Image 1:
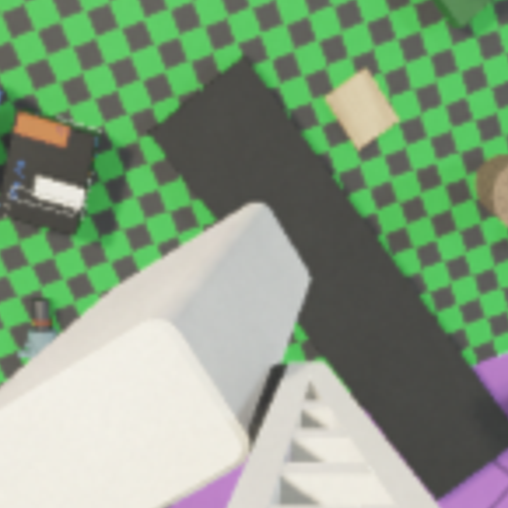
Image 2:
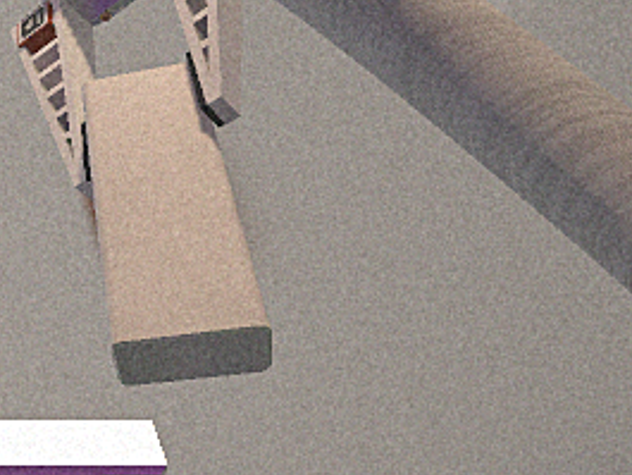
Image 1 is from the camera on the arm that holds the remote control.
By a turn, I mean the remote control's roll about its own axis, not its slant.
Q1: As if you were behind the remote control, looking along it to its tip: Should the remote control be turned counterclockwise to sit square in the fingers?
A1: No
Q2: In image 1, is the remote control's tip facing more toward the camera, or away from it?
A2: Away
